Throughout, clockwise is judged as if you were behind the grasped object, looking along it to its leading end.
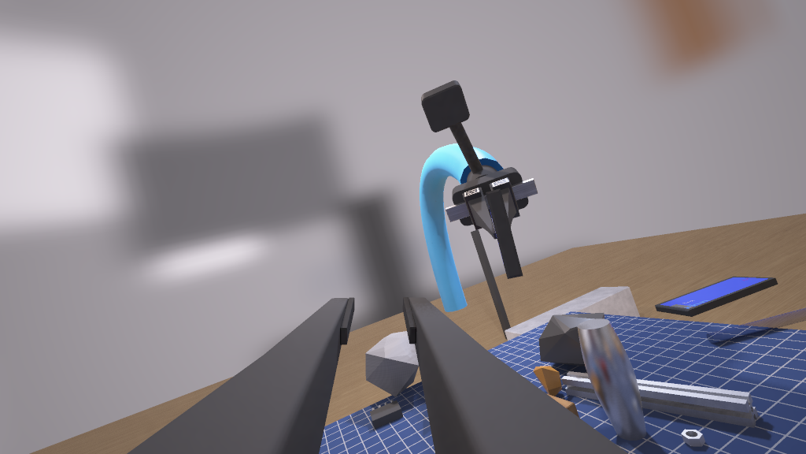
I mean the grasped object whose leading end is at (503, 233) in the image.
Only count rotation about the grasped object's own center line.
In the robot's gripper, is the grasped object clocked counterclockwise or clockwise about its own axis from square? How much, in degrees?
4° counterclockwise
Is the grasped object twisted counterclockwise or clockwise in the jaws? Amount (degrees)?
4° counterclockwise
